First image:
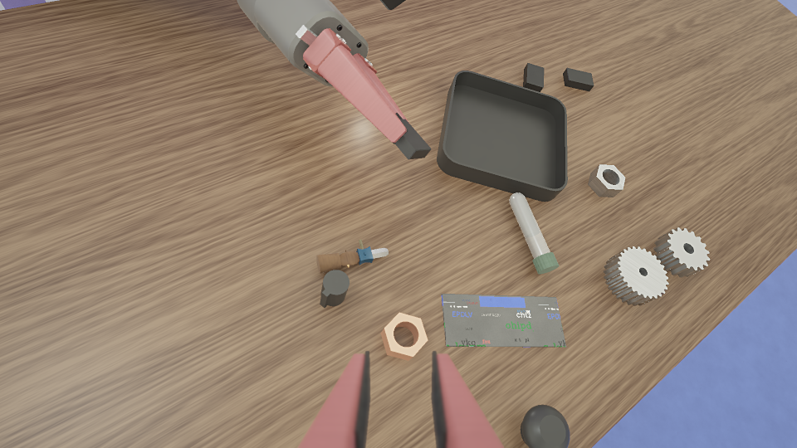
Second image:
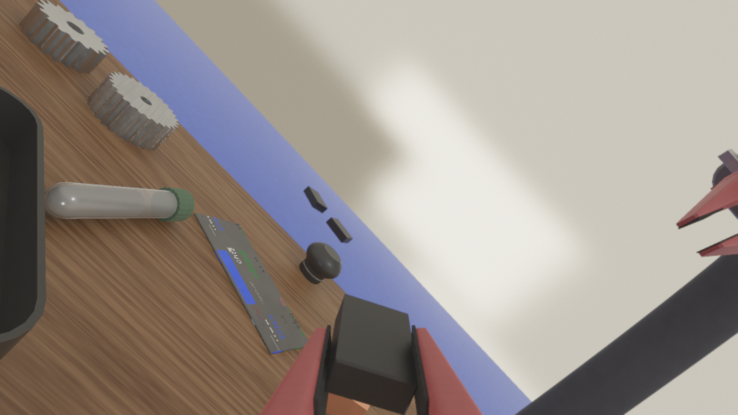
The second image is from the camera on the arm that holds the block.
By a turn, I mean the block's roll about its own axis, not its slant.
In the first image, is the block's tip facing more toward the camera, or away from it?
Toward

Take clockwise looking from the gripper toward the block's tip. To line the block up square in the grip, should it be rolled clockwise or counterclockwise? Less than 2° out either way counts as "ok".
Counterclockwise

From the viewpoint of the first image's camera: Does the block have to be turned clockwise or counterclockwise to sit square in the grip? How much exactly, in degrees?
19.4° clockwise
